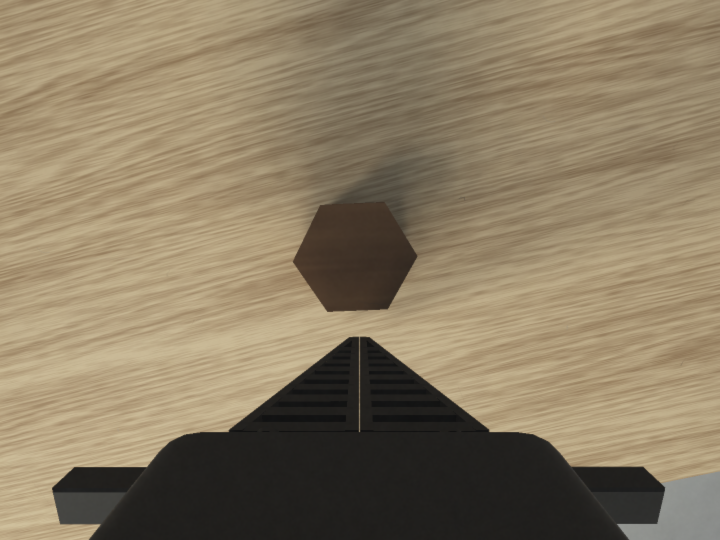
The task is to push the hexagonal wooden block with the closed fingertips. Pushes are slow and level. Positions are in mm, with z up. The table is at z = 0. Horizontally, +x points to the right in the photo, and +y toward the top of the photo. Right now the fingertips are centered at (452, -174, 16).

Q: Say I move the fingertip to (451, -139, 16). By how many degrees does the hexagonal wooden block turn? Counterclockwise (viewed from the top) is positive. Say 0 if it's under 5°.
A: 0

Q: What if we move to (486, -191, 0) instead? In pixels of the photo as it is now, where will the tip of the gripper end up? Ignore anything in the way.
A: (432, 366)

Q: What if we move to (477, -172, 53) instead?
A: (444, 393)

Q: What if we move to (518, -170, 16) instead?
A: (521, 337)

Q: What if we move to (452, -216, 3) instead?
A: (359, 417)

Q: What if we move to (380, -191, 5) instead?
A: (200, 371)
